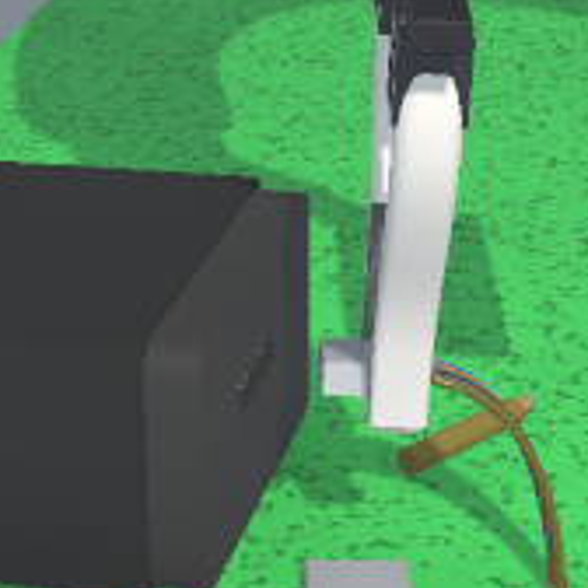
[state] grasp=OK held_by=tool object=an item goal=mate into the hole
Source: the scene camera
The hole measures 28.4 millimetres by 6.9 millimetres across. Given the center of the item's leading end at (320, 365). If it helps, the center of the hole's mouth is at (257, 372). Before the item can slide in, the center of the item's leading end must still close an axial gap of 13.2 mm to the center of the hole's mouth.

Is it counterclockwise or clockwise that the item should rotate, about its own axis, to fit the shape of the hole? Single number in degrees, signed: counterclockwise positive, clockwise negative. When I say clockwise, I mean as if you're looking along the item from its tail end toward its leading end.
+15
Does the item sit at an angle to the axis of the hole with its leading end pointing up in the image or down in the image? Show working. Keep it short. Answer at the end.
Leading end at (320, 365)
10 mm back along its center line: (370, 367)
If it were straight, that would be at (369, 369)
The difference has a component of 2.8 px up in the image
At about 4.9 px/mm, that's 2.8 / 4.9 = 0.6 mm
Its tail end leans asin(0.6 / 10) = 3° that way, so its leading end points down in the image
Final answer: down
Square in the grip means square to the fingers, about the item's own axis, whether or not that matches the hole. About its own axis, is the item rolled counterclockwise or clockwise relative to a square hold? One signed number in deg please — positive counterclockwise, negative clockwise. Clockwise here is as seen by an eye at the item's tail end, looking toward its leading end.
-15
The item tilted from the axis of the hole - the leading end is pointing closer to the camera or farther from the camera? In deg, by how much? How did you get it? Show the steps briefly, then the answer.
If it were straight, the item would be seen about 79° from end-on
It's seen about 92° from end-on
Its tail end leans 92 - 79 = 13° farther from the camera, so its leading end points closer to the camera
Final answer: 13° closer
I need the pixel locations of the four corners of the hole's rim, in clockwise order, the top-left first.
(273, 330), (273, 359), (240, 417), (240, 386)
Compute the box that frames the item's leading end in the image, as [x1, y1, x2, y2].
[318, 337, 323, 395]
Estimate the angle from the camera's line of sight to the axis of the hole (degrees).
77
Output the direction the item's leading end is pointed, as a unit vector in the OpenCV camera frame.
[-0.99, -0.04, 0.11]
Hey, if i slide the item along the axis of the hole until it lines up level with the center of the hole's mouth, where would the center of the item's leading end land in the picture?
(258, 359)
